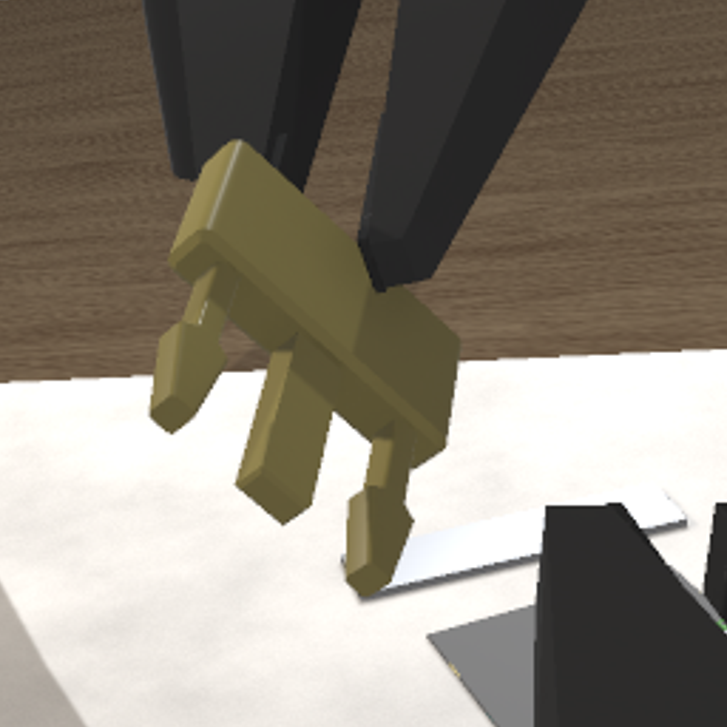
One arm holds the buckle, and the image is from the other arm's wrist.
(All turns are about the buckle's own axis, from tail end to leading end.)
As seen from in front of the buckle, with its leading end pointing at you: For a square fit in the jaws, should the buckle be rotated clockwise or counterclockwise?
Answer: Clockwise
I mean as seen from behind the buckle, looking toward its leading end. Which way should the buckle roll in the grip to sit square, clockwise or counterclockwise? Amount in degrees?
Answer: 29° counterclockwise
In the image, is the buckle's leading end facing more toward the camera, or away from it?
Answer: Toward
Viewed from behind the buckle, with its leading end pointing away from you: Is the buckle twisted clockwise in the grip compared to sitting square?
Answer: Yes
